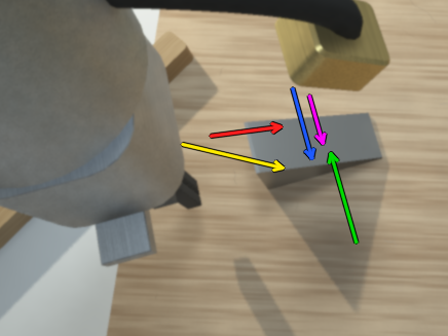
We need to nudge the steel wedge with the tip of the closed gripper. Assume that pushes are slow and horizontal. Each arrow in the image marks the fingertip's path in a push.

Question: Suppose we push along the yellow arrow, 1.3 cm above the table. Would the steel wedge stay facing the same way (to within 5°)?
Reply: No.
